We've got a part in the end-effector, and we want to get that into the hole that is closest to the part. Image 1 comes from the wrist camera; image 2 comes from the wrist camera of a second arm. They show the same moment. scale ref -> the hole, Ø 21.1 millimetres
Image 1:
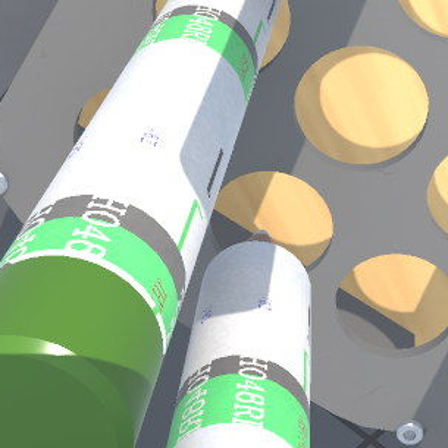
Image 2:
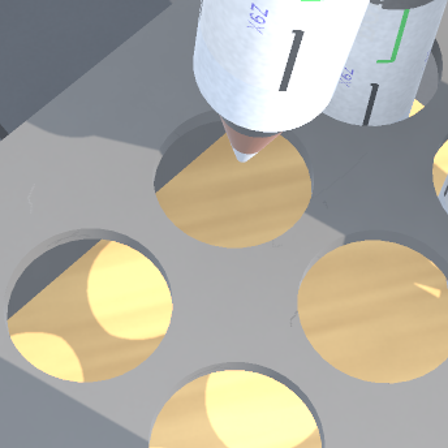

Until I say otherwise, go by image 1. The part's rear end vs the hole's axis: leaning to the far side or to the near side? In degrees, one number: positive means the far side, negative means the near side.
-6
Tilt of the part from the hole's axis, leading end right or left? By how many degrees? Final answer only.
3° left
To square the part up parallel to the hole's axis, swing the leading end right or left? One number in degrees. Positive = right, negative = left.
3
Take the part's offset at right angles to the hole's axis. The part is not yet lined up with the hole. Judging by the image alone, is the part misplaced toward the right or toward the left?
Toward the left
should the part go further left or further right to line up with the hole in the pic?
further right
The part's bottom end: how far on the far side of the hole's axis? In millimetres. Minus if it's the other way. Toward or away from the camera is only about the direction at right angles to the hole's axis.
-1
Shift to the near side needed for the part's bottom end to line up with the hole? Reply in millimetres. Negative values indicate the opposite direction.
-1
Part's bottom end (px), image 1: (262, 233)
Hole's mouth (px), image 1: (269, 228)
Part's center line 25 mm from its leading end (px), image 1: (254, 303)
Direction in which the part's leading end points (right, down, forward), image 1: [0.05, -0.41, 0.91]
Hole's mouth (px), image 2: (233, 176)
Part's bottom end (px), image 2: (242, 156)
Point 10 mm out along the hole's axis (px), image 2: (236, 132)
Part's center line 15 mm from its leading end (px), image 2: (258, 94)
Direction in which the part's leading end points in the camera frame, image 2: [-0.08, 0.26, 0.96]
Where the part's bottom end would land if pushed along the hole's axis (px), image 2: (241, 171)
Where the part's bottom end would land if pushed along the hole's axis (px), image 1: (264, 223)
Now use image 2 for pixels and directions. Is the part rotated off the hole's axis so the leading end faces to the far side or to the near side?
Far side
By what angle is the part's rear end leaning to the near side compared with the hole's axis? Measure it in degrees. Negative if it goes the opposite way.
4
